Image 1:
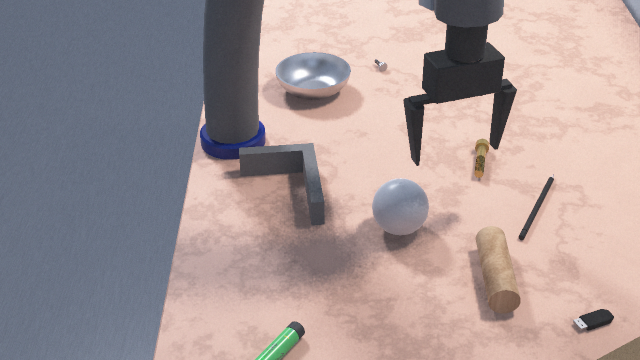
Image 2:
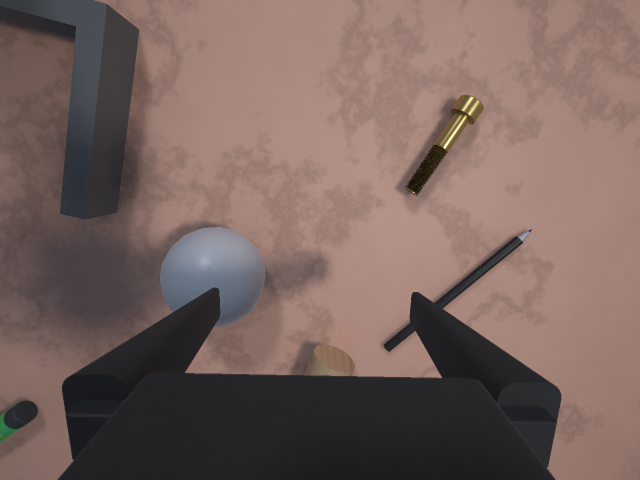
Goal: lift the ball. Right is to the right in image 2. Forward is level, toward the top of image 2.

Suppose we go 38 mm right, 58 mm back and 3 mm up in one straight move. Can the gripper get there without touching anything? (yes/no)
yes
